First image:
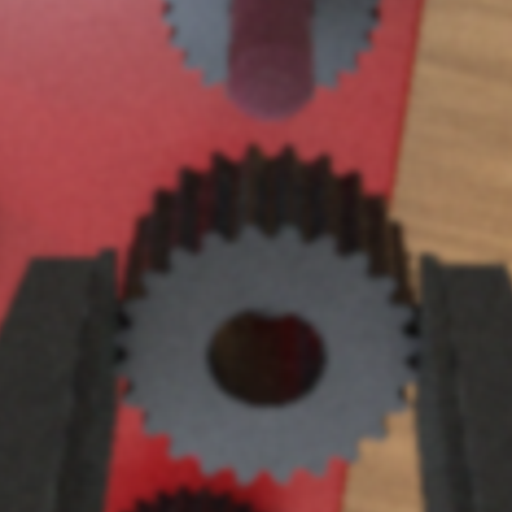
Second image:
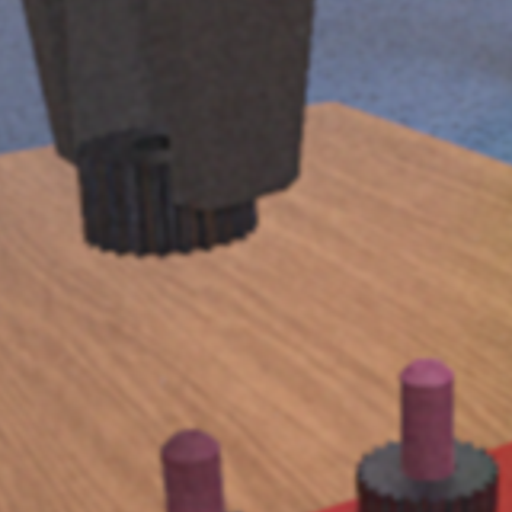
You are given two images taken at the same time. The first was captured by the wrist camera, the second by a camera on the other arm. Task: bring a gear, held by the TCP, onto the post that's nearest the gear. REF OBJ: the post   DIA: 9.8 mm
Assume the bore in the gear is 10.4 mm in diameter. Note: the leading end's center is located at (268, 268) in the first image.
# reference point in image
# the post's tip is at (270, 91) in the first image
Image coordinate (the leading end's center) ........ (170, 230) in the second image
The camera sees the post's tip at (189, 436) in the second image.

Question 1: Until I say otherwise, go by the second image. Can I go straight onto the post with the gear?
Yes. It's lined up and straight, so slide it straight on.
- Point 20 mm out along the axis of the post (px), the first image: (269, 187)
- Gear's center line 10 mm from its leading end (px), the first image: (267, 333)
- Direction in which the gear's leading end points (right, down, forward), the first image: [0.01, -0.32, 0.95]
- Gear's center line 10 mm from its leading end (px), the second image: (165, 165)
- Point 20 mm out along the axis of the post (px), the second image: (178, 319)
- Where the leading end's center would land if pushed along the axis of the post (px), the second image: (188, 436)
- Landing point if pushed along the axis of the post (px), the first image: (270, 90)
